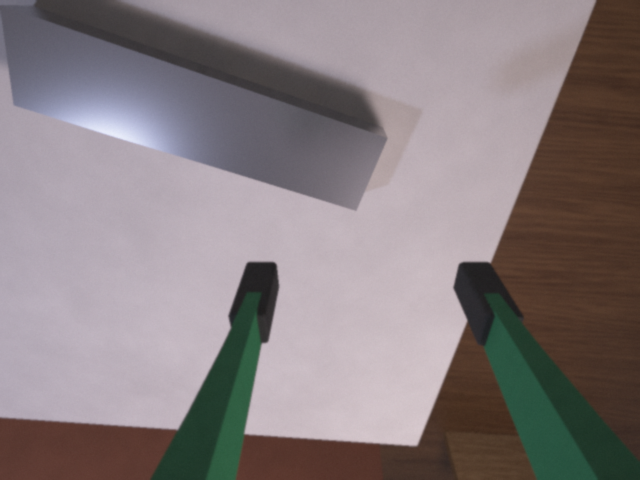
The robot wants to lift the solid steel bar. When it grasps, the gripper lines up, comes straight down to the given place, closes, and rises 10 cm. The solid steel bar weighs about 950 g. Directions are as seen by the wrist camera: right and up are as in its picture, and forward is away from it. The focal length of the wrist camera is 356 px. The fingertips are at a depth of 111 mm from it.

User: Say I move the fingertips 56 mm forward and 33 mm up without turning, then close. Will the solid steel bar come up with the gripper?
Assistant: No
